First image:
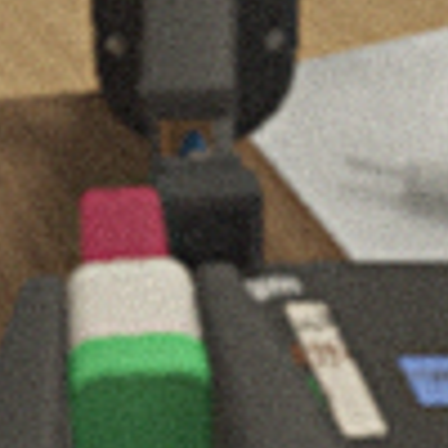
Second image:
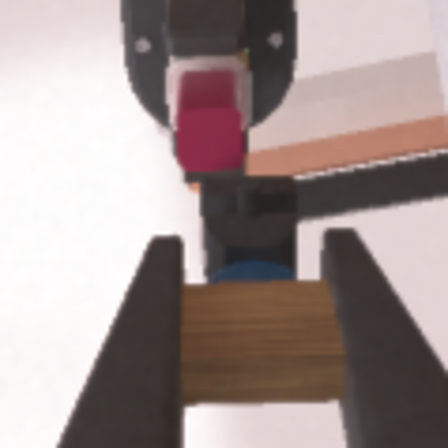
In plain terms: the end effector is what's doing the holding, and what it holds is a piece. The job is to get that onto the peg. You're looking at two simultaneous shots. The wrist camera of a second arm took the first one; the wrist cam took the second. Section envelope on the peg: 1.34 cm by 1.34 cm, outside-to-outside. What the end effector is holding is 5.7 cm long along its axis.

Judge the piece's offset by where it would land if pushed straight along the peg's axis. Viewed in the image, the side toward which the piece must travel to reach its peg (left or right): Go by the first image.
Left
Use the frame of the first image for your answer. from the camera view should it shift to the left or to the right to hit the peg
to the left
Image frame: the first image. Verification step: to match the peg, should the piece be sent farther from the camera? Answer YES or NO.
NO
